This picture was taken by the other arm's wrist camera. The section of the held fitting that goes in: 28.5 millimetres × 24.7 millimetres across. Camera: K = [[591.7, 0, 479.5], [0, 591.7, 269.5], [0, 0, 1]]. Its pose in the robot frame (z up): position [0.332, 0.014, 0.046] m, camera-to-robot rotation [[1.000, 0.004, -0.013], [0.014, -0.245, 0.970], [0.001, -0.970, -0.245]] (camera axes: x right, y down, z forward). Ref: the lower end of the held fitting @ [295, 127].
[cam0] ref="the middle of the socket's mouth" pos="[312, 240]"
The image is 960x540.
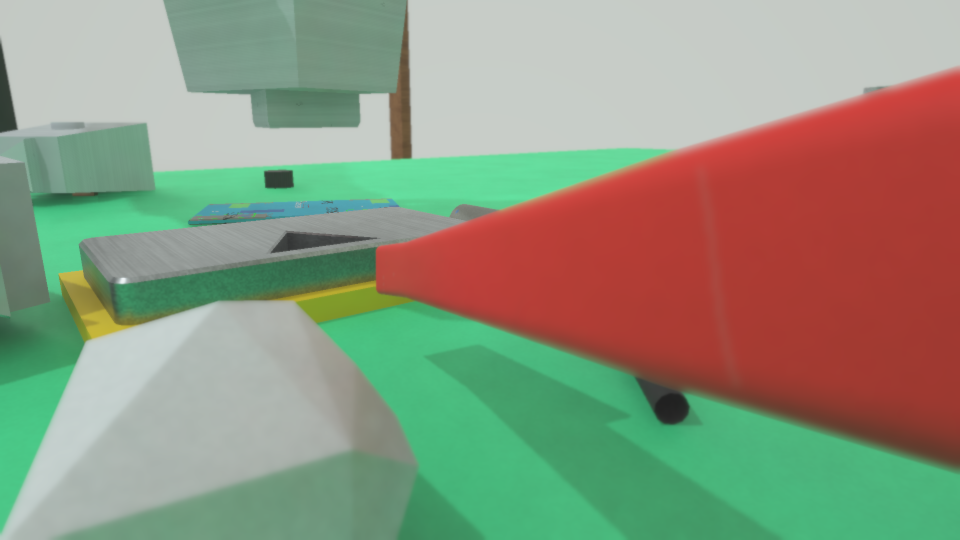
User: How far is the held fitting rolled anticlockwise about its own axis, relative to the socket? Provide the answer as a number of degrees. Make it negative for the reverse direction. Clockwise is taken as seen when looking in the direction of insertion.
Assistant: 17
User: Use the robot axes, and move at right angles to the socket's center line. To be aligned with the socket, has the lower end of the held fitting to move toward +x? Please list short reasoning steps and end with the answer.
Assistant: Move to the right ≈ 2.0 mm, along [0.95, 0.30, 0.00]
Move away from the viewer ≈ -0.9 mm, along [-0.30, 0.95, 0.00]
x: 2.0 × 0.95 + -0.9 × -0.3 = 2.2 mm
So: yes
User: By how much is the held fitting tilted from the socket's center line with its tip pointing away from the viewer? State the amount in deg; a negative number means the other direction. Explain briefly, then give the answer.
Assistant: If it were straight, the held fitting would be seen about 89° from end-on
It's seen about 89° from end-on
Its back end leans 89 - 89 = 0°
So: 0
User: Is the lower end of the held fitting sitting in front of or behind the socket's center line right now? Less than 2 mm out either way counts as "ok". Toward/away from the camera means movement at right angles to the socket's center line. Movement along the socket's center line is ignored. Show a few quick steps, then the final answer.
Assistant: Tip at [295, 127], socket at [312, 240]
Gap along the axis ≈ 28.2 mm
Pushed straight in, it lands at [303, 239]
Its miss has a component of 0.7 px away from the viewer
Scale that way ≈ 0.73 px/mm
Offset = 0.7 / 0.73 = 1.0 mm
So: ok
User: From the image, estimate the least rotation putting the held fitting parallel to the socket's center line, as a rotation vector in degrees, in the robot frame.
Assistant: [0, 0, 0]
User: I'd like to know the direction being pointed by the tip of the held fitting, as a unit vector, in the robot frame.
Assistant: [0.00, 0.00, -1.00]
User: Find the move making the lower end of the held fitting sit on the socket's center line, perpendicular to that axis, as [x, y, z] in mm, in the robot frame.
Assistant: [2.2, -0.3, 0.0]
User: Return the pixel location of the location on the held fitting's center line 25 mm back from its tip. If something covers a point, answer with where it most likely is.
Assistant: [287, 18]
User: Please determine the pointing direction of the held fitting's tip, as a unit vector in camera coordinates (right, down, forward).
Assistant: [0.00, 0.97, 0.24]
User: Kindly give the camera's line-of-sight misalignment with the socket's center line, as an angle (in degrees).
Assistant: 79 degrees
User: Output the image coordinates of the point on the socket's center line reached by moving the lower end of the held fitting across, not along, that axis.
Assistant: [304, 127]
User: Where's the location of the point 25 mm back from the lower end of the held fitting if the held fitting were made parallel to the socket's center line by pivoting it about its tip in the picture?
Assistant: [287, 18]
